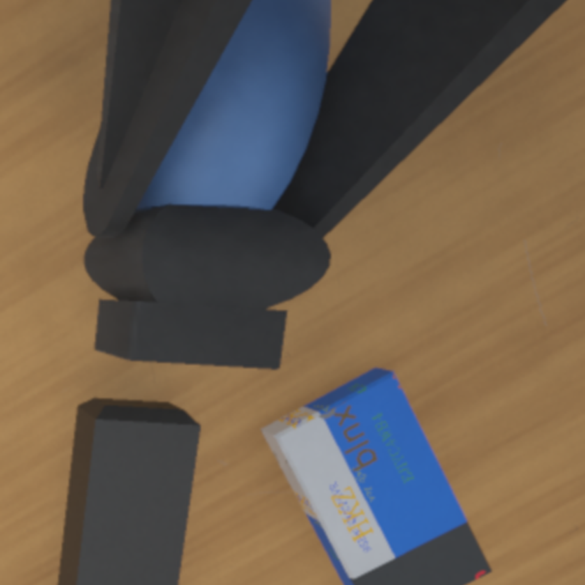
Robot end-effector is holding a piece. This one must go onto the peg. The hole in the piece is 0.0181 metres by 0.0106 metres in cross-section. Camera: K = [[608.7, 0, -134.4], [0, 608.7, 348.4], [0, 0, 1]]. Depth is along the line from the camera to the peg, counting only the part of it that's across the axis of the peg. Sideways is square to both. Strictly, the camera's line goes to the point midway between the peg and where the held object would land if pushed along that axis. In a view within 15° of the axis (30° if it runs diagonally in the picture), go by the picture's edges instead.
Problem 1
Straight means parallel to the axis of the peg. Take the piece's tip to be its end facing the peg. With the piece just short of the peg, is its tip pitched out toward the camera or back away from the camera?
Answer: Out toward the camera
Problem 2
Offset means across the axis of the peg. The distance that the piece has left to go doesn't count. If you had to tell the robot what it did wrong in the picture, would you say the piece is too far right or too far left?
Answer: I'd say it's too far right.
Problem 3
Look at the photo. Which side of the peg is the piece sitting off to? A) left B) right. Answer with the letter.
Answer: B
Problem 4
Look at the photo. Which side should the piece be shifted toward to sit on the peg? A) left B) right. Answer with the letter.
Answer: A
